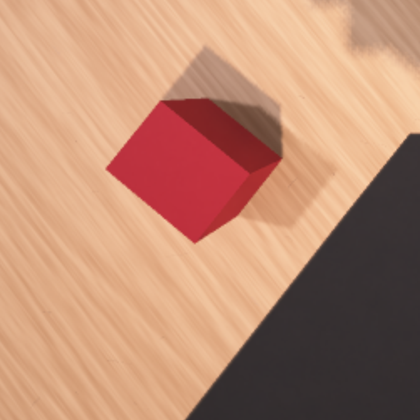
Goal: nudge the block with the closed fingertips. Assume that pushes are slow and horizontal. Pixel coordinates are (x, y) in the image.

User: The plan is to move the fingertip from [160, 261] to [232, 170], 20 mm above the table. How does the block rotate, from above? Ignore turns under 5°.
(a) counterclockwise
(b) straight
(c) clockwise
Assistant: a
